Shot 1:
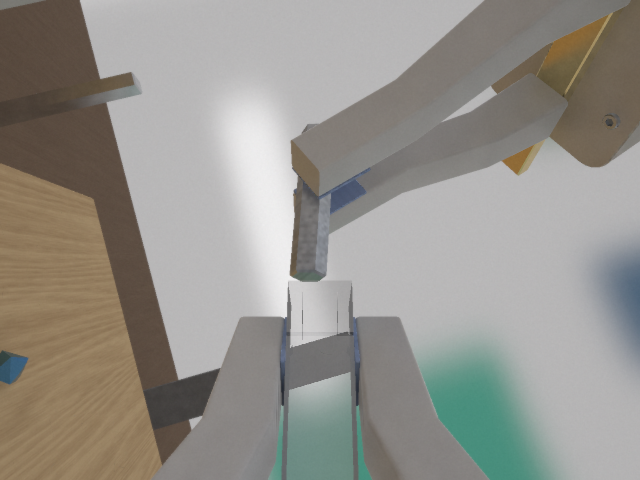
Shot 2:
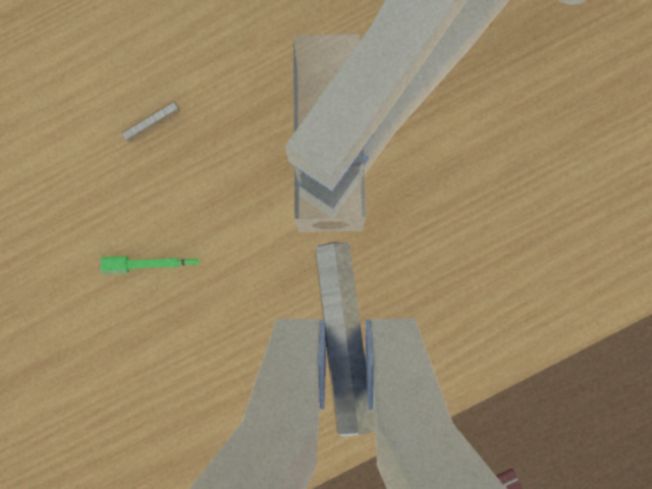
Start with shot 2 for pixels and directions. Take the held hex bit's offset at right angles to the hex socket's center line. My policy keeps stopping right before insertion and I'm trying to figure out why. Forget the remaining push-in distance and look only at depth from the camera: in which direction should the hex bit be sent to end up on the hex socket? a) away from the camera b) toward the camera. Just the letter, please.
b

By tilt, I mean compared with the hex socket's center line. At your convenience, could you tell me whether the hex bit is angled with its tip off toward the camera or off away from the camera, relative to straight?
Away

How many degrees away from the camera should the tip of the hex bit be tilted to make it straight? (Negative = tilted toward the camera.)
-3°

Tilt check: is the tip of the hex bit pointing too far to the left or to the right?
left
